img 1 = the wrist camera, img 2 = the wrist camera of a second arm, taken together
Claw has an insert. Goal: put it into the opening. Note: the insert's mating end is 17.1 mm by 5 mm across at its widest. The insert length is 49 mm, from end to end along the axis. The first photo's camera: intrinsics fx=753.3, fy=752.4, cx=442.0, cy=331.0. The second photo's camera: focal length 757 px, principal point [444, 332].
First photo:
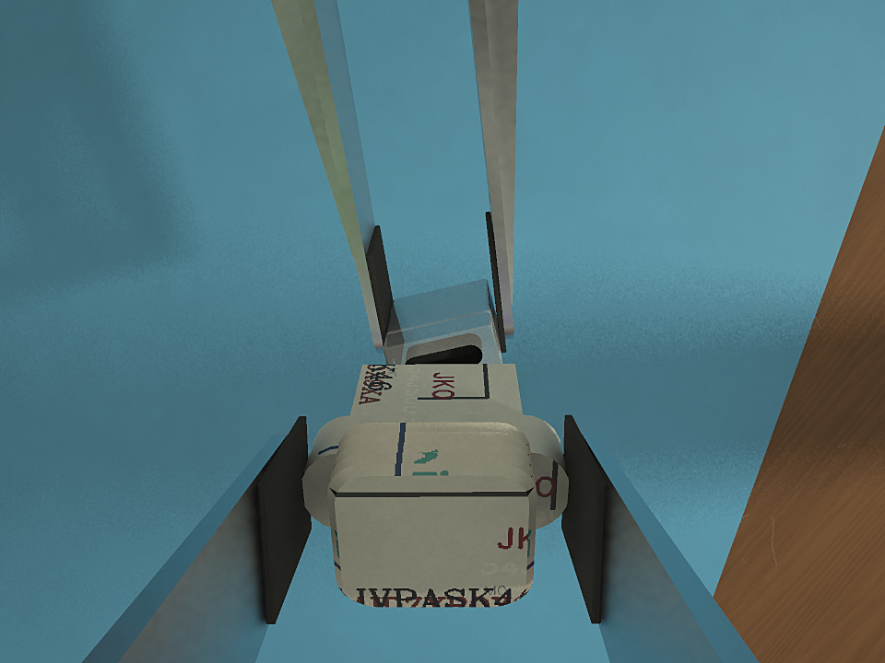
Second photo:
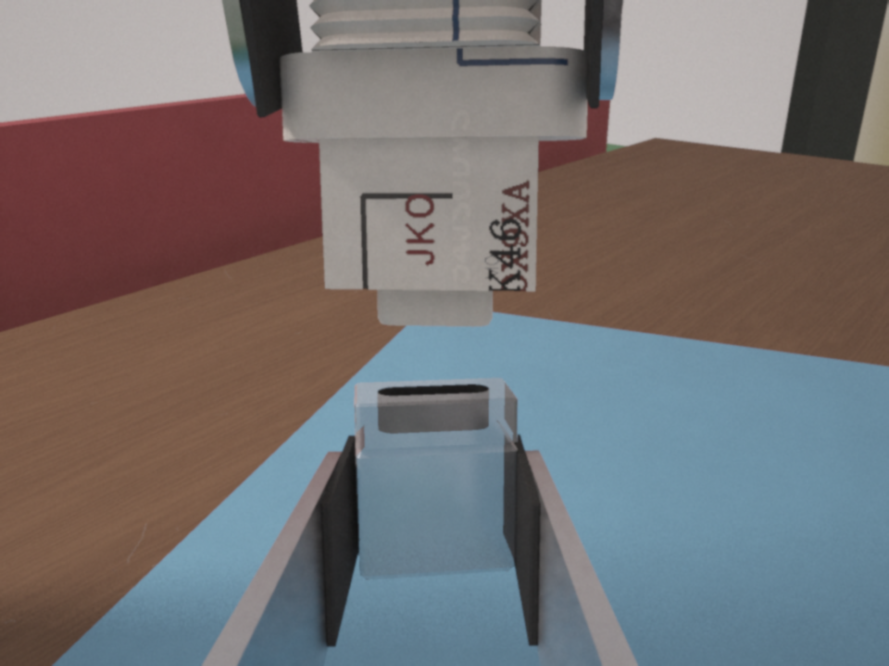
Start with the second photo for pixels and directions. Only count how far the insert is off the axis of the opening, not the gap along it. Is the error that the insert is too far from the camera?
No
